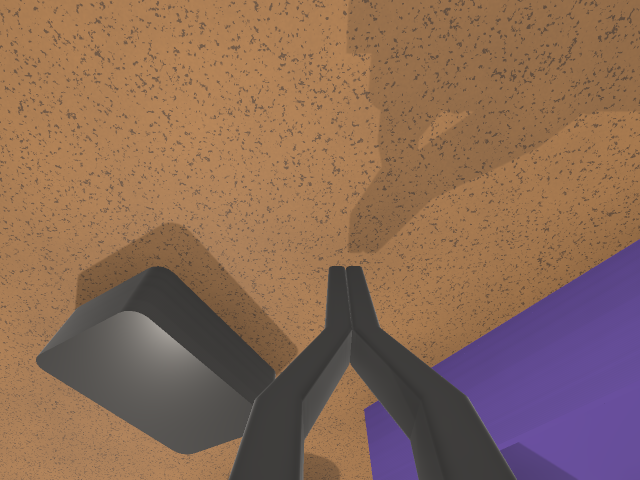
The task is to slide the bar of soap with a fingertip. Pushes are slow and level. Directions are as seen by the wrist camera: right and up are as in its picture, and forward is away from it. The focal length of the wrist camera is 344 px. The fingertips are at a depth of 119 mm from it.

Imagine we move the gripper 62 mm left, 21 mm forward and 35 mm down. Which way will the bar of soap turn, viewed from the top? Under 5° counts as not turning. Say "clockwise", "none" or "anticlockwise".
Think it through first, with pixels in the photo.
The push goes from (344, 286) to (190, 364).
In the photo, it goes mostly left.
The center of mass is at (173, 369). Projected to the push's height, it's at (171, 376).
The push's line passes through the center of mass.
Pushing left, through the center of mass, slides it with almost no turn.
Answer: none

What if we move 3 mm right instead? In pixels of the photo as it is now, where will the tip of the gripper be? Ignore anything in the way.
(352, 286)

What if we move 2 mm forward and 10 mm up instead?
(344, 255)
